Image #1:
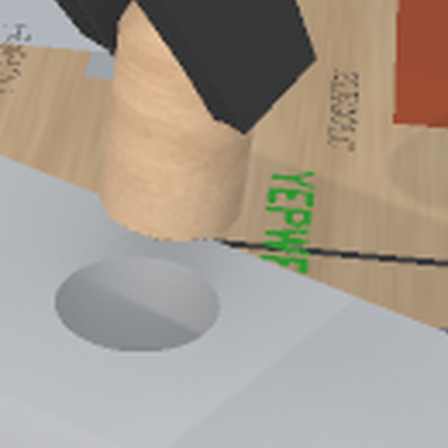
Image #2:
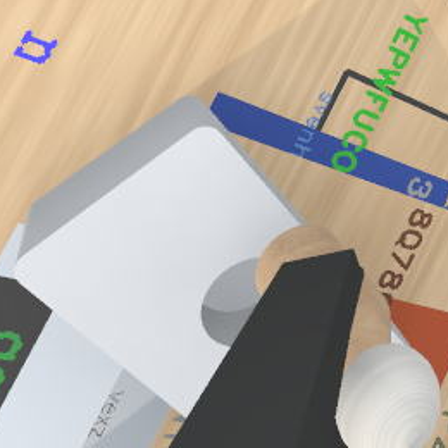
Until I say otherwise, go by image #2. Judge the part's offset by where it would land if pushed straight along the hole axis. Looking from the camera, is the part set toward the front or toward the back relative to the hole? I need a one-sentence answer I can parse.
It is set toward the front.

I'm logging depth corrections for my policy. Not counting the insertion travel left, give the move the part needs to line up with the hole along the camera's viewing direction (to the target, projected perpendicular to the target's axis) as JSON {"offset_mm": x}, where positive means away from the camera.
{"offset_mm": 7.4}

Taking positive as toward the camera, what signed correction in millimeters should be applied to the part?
-7.4 mm

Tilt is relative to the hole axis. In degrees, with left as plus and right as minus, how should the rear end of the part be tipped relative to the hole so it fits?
+2°

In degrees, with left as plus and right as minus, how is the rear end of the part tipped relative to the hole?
-2°

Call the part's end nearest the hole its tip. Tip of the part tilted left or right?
Left

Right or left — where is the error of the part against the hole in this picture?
Right

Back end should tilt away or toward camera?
toward
